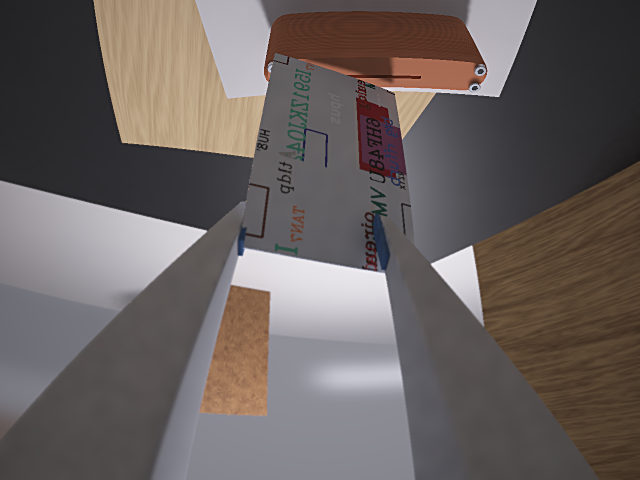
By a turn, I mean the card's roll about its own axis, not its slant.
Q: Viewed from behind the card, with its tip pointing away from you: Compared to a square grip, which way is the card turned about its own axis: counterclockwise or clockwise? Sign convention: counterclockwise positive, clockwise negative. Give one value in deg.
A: -15

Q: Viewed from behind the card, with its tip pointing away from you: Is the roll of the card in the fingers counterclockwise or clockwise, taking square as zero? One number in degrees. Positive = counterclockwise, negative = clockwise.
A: -15

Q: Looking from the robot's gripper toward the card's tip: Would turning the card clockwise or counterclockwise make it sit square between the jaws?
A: counterclockwise

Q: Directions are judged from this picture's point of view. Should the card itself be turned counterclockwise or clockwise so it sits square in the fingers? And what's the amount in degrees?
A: 15° counterclockwise
